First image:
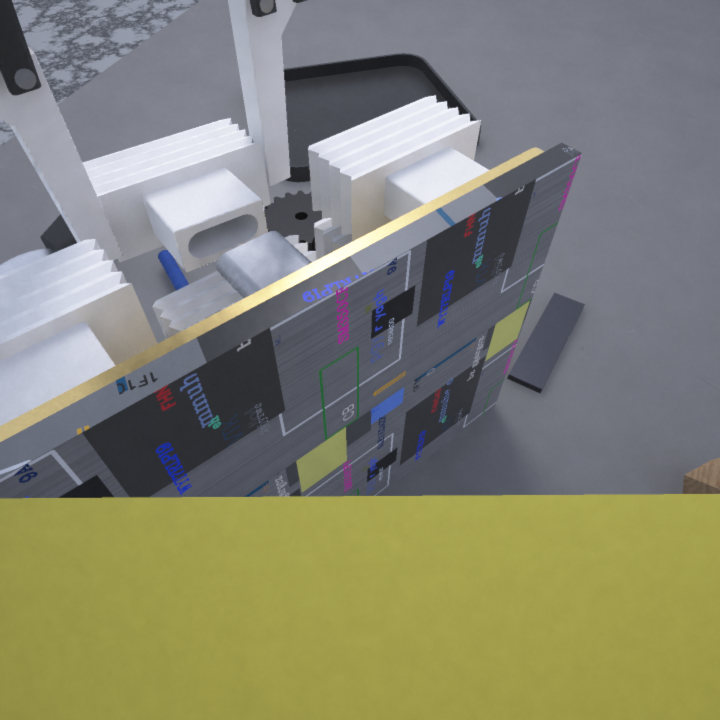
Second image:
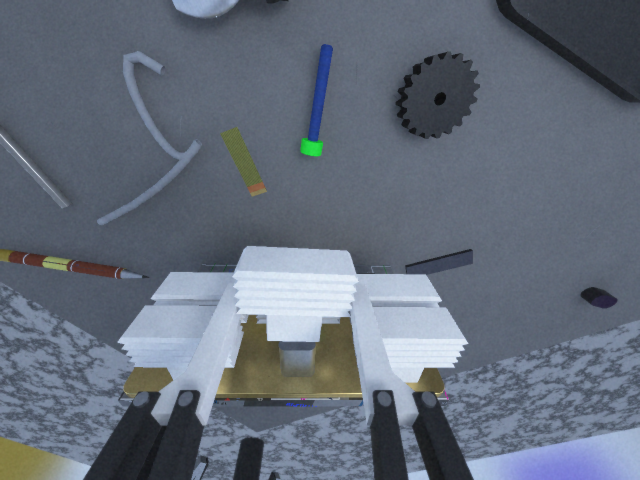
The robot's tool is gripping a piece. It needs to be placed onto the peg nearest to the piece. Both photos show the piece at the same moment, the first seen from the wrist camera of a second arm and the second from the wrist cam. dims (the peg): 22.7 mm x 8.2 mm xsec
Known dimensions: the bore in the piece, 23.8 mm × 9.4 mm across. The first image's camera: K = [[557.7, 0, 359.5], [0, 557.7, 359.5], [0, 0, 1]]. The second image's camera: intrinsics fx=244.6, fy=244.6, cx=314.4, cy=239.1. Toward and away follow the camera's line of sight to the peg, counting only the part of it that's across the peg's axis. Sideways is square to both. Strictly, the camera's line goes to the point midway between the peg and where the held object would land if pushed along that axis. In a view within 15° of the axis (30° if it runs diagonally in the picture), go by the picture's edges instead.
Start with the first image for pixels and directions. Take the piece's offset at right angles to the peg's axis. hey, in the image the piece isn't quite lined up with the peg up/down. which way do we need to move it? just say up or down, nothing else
up

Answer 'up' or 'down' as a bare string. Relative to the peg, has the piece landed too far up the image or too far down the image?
down

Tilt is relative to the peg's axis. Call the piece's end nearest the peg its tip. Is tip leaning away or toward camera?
toward
